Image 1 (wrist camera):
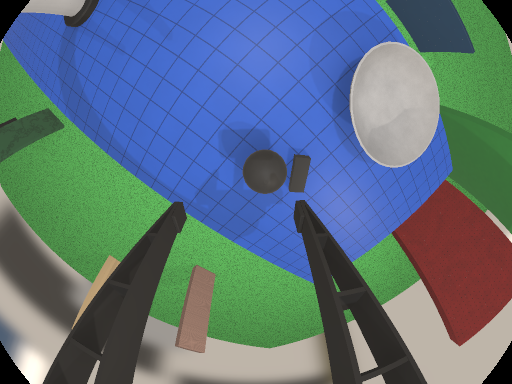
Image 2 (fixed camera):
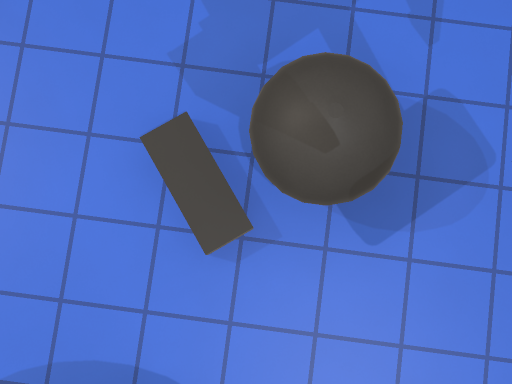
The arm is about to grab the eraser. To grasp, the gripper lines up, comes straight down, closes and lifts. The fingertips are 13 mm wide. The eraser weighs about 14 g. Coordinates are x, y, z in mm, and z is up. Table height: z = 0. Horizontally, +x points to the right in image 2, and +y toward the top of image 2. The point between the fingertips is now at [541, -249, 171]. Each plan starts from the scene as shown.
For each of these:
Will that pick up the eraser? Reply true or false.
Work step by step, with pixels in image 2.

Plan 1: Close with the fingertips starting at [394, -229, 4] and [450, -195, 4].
Open fingertips: [85, 145] and [211, 70]
Their height above the table: 4 mm
Way in: clear.
Between the pads: nothing. They close 6 mm to the side of it.
Answer: false

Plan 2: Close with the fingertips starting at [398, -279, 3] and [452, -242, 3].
Open fingertips: [90, 257] and [214, 173]
Their height above the table: 3 mm
Way in: a finger hits the eraser at [209, 156].
Answer: false
